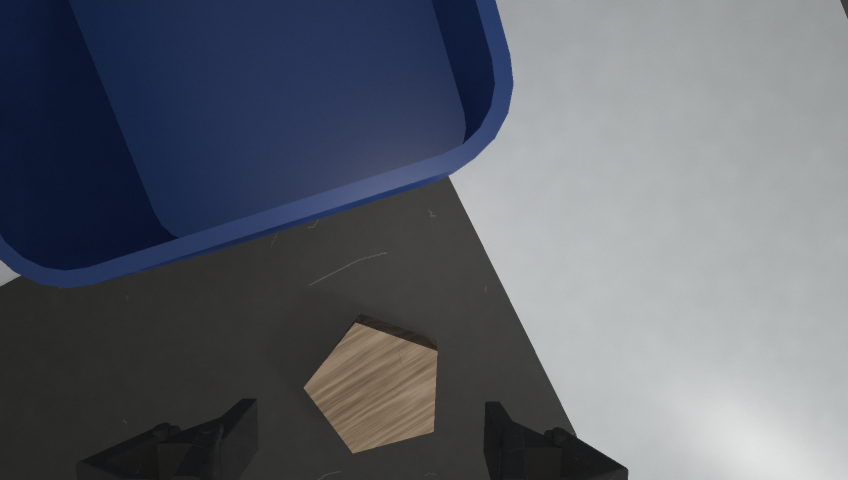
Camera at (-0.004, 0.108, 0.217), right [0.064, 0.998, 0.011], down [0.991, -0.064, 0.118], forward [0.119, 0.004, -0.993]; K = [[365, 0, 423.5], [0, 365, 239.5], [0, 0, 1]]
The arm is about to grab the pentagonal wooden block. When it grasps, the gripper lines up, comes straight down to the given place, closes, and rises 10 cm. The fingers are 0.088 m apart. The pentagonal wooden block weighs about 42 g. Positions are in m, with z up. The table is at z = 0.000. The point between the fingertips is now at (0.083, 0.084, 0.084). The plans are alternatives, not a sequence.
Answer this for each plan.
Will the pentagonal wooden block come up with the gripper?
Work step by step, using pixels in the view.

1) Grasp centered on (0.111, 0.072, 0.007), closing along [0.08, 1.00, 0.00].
Open fingertips: (299, 389) and (444, 391)
Their height above the table: 0.007 m
Way in: clear.
The fingers overlap it by 0.009 m from their tips.
Width at the pads: 0.076 m
Once gripped, the pads press on it head-on.
Weight: about 42 g
Center of mass: (378, 382), 0.006 m horizontally from the middle of where it's gripped
The pads can hold that.
Answer: Yes

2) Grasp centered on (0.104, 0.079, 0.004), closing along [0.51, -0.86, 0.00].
Open fingertips: (325, 415) and (443, 337)
Their height above the table: 0.004 m
Way in: clear.
The fingers overlap it by 0.012 m from their tips.
Width at the pads: 0.076 m
Once gripped, the pads press on it head-on.
Weight: about 42 g
Center of mass: (378, 382), 0.003 m horizontally from the middle of where it's gripped
The pads can hold that.
Answer: Yes

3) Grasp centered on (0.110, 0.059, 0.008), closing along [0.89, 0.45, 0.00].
Open fingertips: (311, 330) and (388, 448)
Their height above the table: 0.008 m
Way in: clear.
The fingers overlap it by 0.008 m from their tips.
Width at the pads: 0.066 m
Once gripped, the pads press on it about 20° from head-on.
Weight: about 42 g
Center of mass: (378, 382), 0.016 m horizontally from the middle of where it's gripped
The pads can hold that.
Answer: Yes
